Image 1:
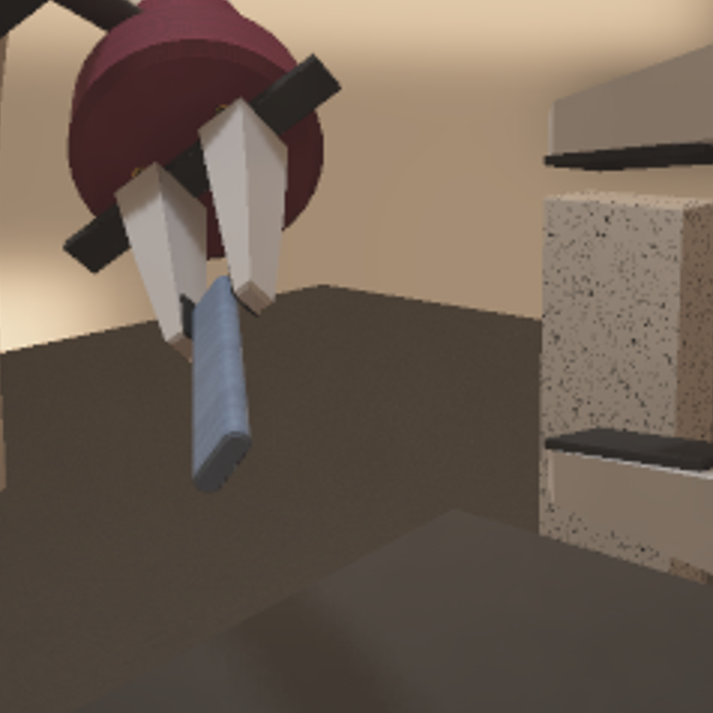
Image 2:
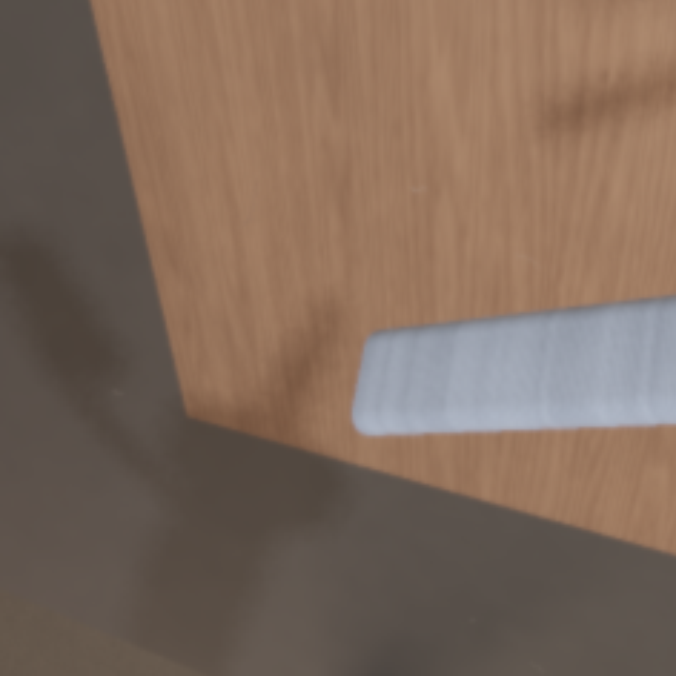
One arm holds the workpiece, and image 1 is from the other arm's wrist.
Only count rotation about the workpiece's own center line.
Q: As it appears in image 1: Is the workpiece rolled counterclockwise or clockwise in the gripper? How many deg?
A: 16° counterclockwise
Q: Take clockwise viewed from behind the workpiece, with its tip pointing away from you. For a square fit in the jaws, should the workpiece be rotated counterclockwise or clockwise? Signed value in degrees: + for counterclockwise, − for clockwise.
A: 16
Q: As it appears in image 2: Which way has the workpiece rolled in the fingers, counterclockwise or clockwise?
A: Clockwise
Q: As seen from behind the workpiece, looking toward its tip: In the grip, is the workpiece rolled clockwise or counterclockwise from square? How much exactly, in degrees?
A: 16° clockwise
